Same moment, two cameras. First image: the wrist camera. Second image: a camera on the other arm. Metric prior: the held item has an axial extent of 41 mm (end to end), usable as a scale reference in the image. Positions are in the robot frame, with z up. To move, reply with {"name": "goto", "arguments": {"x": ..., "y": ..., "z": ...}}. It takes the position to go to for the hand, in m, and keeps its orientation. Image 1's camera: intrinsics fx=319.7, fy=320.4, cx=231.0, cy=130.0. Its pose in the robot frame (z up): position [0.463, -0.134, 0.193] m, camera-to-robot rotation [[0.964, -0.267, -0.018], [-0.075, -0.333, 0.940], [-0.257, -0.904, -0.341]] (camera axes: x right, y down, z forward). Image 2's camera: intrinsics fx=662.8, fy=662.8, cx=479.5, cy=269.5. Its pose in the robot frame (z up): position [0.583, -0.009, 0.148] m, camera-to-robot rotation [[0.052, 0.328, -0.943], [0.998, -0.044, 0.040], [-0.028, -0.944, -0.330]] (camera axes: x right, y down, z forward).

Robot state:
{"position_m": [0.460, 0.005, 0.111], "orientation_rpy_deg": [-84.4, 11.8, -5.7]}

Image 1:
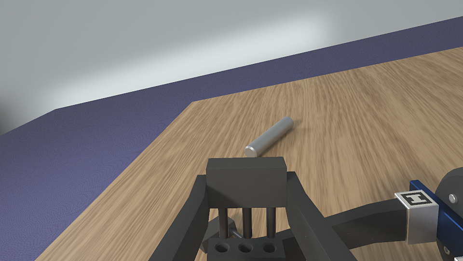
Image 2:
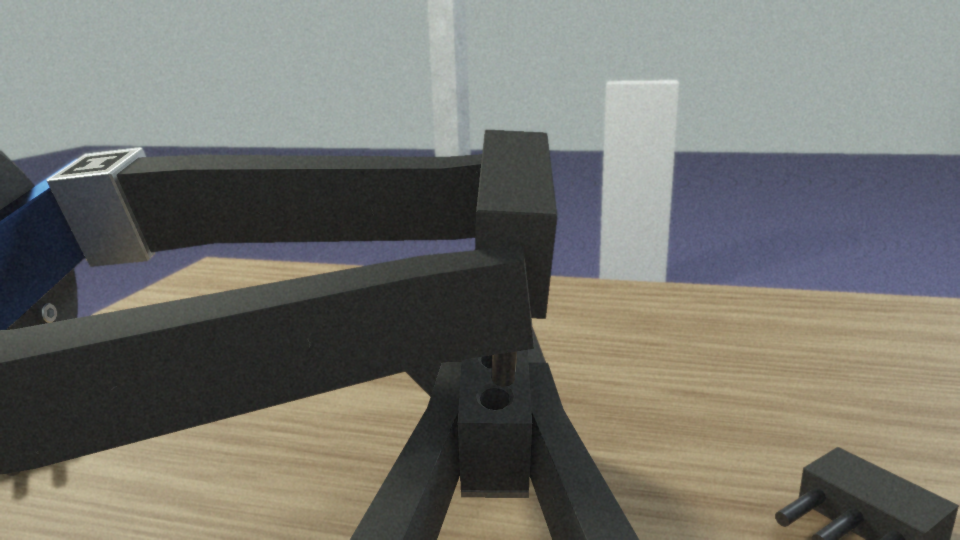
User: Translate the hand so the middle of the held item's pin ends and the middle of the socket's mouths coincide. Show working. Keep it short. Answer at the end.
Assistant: Now at [0.460, 0.005, 0.111]
Move by [-0.002, -0.002, -0.005]
x: 0.460 - 0.002 = 0.458
y: 0.005 - 0.002 = 0.003
z: 0.111 - 0.005 = 0.106
So: {"name": "goto", "arguments": {"x": 0.458, "y": 0.003, "z": 0.106}}
